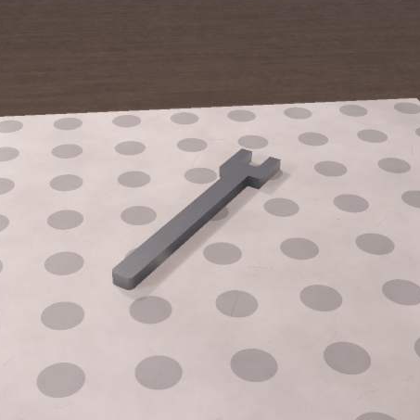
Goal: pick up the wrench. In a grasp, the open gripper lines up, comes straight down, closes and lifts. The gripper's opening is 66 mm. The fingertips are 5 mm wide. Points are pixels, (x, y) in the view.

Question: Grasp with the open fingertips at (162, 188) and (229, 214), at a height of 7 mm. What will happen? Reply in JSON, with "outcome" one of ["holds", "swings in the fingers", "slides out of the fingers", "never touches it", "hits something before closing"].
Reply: {"outcome": "holds"}
